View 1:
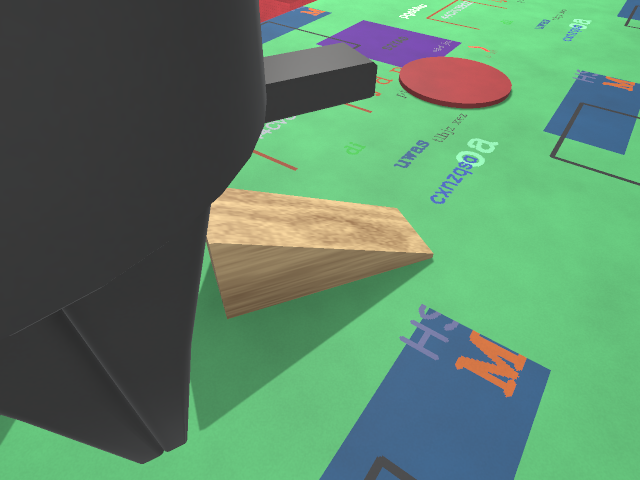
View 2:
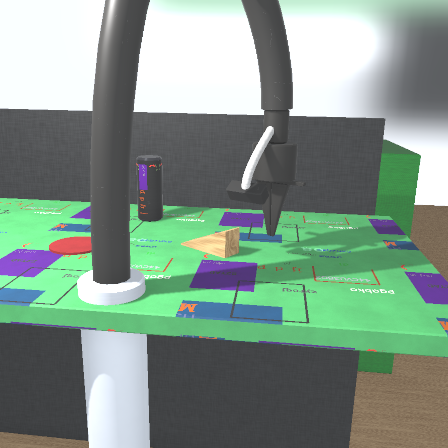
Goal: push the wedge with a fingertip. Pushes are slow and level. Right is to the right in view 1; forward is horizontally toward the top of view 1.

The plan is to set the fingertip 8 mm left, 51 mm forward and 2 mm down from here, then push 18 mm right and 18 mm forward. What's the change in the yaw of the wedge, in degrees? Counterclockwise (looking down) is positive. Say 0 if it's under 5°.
0
